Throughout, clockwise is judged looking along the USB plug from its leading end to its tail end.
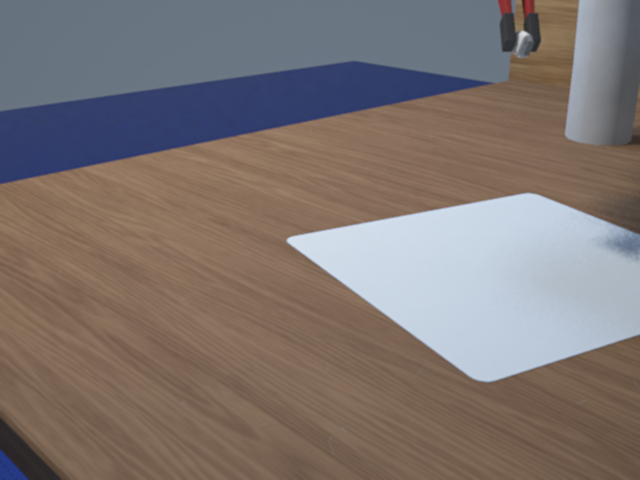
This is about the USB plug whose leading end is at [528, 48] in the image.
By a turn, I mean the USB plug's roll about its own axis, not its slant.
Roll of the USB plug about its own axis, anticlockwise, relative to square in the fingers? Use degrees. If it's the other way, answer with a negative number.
-18
